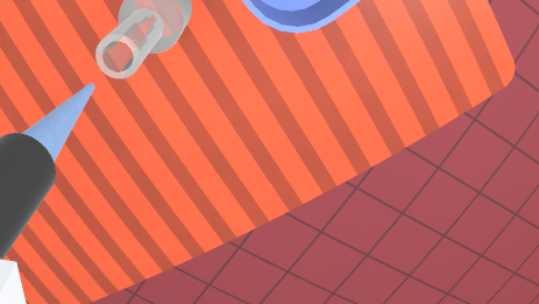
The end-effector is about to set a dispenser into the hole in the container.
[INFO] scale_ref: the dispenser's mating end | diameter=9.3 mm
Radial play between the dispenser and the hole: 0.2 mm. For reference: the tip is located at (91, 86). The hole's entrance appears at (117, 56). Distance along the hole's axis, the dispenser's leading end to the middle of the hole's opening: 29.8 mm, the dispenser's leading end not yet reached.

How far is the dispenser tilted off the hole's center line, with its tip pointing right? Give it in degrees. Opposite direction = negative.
0

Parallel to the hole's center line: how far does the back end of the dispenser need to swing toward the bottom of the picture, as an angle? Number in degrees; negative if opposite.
0

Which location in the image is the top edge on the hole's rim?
(116, 41)

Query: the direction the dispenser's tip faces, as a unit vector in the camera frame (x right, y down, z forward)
[-0.01, -0.21, 0.98]

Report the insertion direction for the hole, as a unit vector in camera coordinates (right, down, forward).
[-0.01, -0.21, 0.98]

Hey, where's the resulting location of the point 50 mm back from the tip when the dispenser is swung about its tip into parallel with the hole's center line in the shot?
(14, 174)

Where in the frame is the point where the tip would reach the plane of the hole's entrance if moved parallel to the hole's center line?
(118, 56)

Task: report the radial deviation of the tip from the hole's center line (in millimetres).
0 mm
